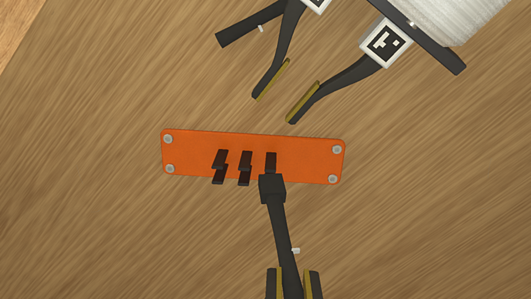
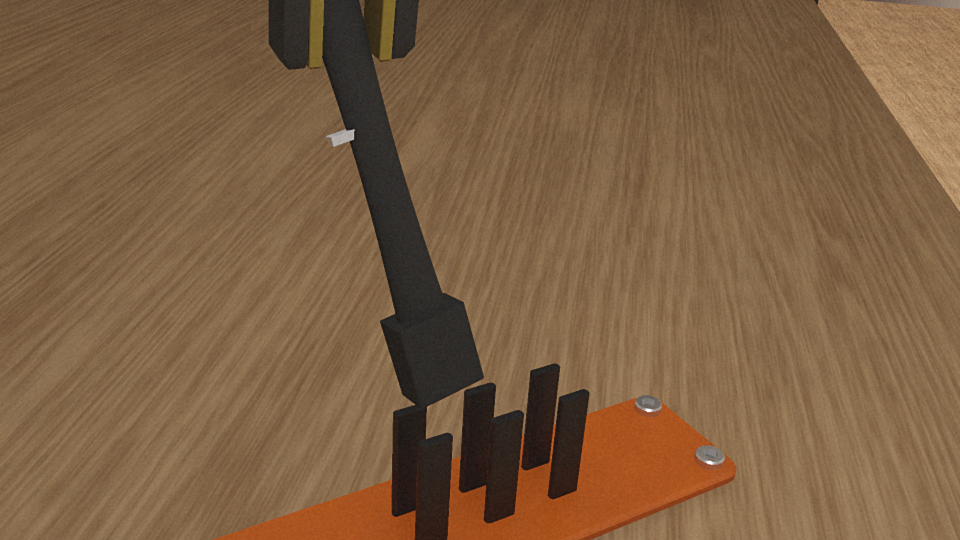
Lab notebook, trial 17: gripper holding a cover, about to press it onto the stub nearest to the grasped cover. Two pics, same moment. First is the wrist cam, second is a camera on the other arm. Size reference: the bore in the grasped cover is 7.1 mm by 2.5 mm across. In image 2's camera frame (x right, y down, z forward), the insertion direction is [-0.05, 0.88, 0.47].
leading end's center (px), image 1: [269, 178]
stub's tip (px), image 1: [270, 171]
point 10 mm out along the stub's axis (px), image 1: [269, 179]
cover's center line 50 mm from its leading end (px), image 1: [287, 261]
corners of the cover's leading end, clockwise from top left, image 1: [258, 173], [281, 172], [280, 183], [257, 184]
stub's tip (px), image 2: [435, 440]
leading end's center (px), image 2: [443, 387]
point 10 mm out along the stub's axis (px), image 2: [437, 393]
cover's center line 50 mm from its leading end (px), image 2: [359, 96]
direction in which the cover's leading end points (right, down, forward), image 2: [0.24, 0.91, 0.34]
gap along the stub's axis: 12.4 mm
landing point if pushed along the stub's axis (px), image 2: [440, 446]
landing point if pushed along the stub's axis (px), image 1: [270, 168]
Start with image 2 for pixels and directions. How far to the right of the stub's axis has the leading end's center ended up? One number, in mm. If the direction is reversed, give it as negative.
+1.0
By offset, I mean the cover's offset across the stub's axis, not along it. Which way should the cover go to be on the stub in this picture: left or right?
left
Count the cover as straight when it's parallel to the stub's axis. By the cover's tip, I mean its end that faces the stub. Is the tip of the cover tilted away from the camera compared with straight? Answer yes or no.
no
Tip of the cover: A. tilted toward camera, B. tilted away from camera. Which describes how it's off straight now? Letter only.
A
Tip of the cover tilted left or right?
Right
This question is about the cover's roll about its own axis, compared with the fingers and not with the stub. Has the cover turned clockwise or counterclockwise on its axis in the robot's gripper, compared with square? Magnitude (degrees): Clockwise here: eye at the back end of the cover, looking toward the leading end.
clockwise, 1 degree
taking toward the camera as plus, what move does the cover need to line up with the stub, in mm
-1.7 mm
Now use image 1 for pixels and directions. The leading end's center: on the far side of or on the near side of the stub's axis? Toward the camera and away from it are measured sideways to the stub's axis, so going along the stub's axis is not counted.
near side
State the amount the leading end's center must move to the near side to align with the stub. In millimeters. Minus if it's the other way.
-1.9
